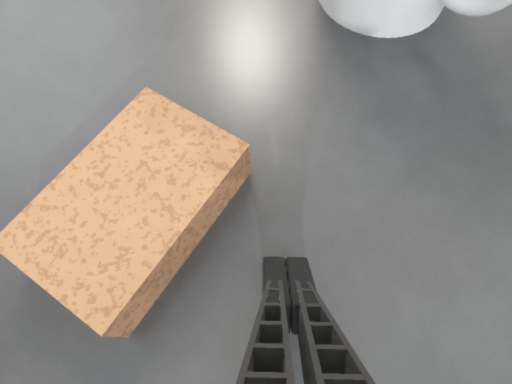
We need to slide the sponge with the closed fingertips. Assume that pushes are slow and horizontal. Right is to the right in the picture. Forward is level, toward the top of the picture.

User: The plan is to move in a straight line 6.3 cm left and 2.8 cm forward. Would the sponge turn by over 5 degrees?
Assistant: No.
